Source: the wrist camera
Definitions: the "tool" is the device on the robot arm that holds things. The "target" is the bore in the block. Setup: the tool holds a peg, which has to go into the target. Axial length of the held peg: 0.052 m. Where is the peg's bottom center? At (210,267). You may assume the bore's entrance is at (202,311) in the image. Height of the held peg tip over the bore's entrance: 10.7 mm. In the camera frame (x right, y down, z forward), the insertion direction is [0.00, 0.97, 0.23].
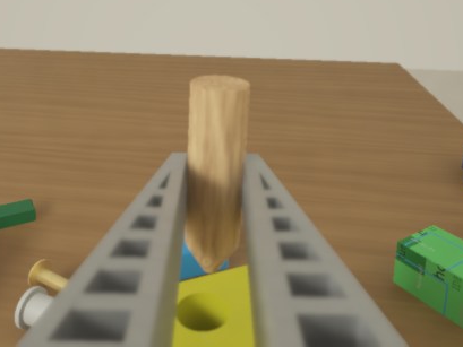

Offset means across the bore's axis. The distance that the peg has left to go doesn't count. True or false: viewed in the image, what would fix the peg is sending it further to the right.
False

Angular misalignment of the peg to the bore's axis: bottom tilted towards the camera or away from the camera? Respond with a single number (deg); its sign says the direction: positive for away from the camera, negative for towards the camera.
2

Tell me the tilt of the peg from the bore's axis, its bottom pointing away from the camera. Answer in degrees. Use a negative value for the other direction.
2

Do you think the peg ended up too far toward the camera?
No

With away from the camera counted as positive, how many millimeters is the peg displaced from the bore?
3.5 mm

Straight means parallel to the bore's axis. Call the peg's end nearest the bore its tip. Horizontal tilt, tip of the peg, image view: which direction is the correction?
Right

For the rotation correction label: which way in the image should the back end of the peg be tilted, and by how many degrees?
Left, 2°
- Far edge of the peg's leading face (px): (210,263)
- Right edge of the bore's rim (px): (230,311)
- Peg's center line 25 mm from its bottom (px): (214,184)
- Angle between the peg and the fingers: 89 degrees
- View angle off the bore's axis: 50 degrees
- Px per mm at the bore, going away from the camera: 2.7
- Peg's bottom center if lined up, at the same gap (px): (202,276)
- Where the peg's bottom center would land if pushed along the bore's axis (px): (210,302)
